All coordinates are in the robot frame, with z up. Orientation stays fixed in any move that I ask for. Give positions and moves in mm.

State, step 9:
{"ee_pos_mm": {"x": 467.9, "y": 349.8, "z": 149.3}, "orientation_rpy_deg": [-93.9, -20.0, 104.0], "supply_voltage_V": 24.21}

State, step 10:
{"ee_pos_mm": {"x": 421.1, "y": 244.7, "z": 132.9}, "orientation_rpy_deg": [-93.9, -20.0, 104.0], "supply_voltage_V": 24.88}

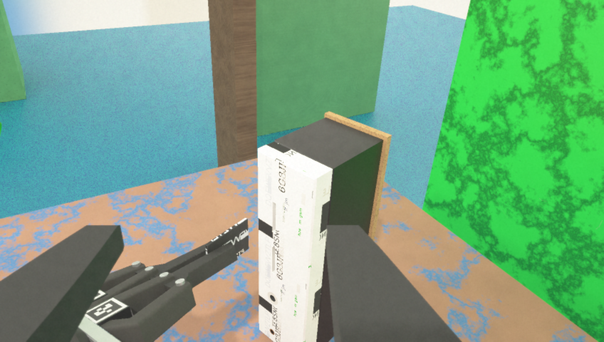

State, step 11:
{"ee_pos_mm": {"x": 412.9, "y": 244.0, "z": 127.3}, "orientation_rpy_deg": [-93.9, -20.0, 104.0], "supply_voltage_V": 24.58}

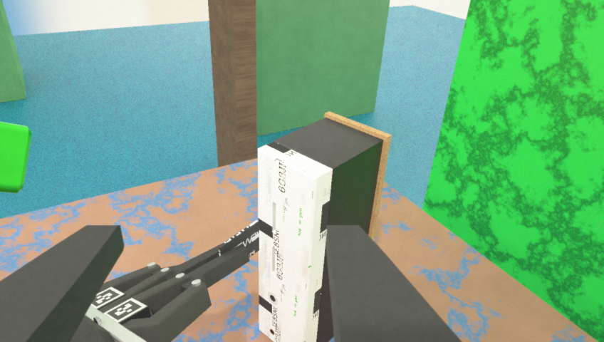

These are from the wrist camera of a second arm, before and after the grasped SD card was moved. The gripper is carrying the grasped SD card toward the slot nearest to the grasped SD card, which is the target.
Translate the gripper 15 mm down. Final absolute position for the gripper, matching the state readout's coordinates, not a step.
{"x": 412.9, "y": 244.0, "z": 112.3}

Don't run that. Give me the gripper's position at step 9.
{"x": 467.9, "y": 349.8, "z": 149.3}
